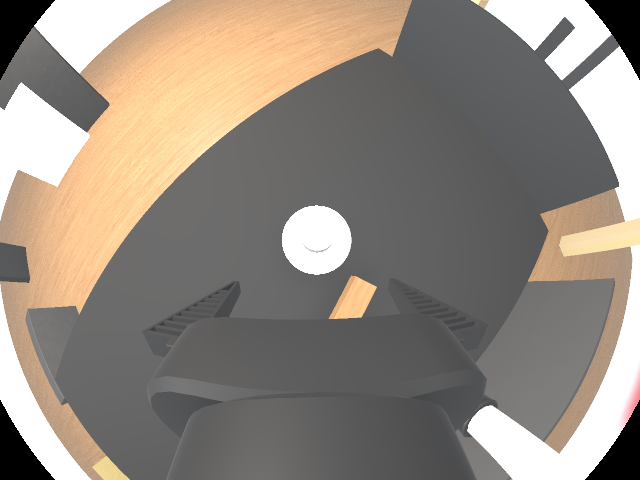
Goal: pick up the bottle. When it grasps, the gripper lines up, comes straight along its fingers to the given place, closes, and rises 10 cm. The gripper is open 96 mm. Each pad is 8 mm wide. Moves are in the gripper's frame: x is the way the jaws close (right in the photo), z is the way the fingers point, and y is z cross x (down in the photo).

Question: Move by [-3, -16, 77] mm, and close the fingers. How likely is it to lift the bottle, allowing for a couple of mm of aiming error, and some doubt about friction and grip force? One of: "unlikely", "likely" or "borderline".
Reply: likely

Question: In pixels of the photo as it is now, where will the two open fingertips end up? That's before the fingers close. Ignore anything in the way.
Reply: [259, 231] and [361, 230]

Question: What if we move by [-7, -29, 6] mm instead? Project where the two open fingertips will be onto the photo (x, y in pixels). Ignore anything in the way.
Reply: [226, 241] and [379, 239]

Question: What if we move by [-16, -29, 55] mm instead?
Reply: [237, 224] and [351, 222]

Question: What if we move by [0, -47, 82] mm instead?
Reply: [261, 198] and [364, 197]

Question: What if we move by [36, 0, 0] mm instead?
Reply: [294, 287] and [435, 280]
